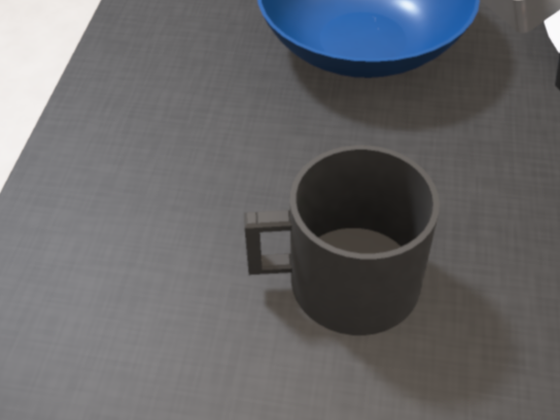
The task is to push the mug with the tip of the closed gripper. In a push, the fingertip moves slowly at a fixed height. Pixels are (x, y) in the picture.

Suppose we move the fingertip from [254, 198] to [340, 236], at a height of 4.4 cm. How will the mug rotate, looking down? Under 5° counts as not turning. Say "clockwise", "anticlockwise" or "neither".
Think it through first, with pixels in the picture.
In the picture, it goes mostly right.
The center of mass is at [349, 248]. Projected to the push's height, it's at [350, 239].
The push's line passes through the center of mass.
Pushing right, through the center of mass, slides it with almost no turn.
Answer: neither
